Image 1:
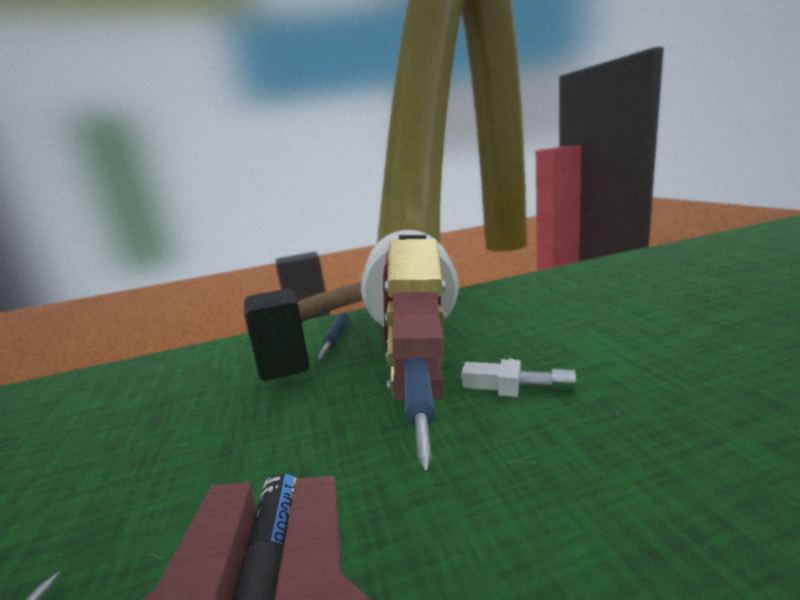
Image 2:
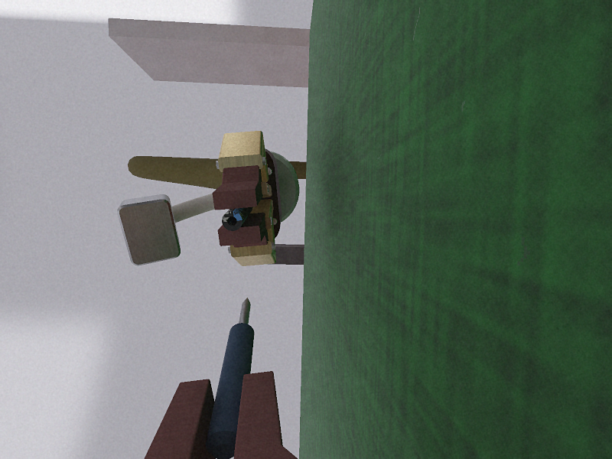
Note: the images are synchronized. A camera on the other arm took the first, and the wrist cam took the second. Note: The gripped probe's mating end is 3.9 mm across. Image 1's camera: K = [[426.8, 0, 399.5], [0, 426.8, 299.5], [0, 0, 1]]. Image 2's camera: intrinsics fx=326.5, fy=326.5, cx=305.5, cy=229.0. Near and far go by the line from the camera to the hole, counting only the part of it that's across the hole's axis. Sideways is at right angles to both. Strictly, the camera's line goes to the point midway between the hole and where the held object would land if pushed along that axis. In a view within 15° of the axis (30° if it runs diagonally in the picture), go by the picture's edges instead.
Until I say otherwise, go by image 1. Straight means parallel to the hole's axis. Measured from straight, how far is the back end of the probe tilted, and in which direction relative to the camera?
2°, away from the camera
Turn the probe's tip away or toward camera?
away
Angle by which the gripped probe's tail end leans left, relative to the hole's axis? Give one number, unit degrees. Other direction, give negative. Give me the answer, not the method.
-5
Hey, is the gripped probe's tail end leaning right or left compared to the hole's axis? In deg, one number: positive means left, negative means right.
-5
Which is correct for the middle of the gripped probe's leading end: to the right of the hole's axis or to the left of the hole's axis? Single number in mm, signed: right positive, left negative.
35.3
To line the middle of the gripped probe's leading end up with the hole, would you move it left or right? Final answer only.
left
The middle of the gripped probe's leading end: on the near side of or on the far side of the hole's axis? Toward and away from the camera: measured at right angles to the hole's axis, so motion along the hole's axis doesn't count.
far side
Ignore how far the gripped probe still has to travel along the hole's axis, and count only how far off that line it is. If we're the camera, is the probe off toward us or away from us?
away from us
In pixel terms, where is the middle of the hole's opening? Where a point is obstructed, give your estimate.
(282, 489)
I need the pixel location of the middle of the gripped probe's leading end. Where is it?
(425, 470)
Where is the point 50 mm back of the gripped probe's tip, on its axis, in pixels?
(417, 379)
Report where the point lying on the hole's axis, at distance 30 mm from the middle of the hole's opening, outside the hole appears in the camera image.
(298, 415)
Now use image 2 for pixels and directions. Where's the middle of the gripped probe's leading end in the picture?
(247, 298)
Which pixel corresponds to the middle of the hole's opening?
(232, 221)
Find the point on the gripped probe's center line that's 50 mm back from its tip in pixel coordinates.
(234, 379)
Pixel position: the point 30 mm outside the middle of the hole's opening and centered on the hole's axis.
(217, 237)
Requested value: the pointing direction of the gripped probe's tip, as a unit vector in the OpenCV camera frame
[-0.09, -0.31, 0.95]
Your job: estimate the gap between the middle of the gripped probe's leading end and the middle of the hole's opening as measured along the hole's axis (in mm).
6.7 mm
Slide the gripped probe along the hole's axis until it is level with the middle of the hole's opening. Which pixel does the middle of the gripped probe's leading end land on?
(249, 292)
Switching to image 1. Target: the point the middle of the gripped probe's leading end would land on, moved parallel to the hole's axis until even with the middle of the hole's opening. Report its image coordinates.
(429, 489)
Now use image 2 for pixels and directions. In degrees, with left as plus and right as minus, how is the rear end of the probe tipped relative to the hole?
-5°
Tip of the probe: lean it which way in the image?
Right
